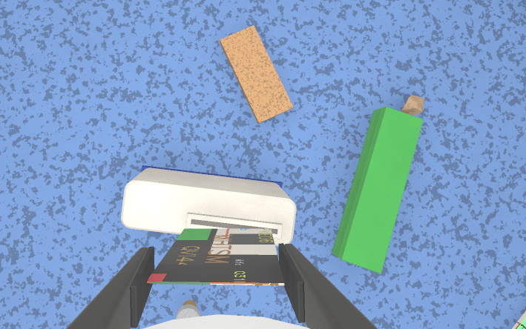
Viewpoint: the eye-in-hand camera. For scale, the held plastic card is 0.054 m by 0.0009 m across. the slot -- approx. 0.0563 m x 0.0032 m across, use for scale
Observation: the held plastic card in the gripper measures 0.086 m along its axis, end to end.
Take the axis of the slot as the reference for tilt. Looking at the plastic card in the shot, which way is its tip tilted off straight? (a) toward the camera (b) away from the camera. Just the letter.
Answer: b

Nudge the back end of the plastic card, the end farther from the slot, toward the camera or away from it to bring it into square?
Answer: Away from it

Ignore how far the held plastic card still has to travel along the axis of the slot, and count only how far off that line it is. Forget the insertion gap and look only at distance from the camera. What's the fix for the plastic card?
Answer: Move it away from the camera.

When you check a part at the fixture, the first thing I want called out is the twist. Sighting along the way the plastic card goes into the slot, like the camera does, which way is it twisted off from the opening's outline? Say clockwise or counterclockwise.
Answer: counterclockwise

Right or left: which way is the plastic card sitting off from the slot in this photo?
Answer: left

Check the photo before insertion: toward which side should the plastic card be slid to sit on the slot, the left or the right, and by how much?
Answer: The right, 4.8 mm

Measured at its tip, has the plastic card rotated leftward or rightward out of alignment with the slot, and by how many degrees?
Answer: Rightward, 5°

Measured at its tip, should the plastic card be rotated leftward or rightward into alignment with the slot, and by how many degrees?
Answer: Leftward, 5°

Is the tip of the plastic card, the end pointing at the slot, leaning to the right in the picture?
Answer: Yes
